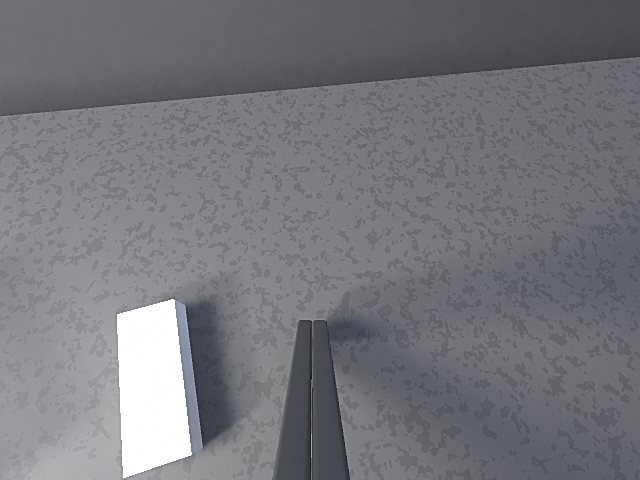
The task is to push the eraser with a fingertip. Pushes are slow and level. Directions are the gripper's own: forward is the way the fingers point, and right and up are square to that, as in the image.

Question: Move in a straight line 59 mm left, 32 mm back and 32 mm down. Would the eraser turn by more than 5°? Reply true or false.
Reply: true

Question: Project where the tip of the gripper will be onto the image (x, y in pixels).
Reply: [138, 468]

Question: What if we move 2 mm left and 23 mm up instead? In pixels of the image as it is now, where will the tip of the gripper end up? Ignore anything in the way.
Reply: [307, 281]

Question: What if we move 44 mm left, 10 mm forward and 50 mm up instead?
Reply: [196, 204]
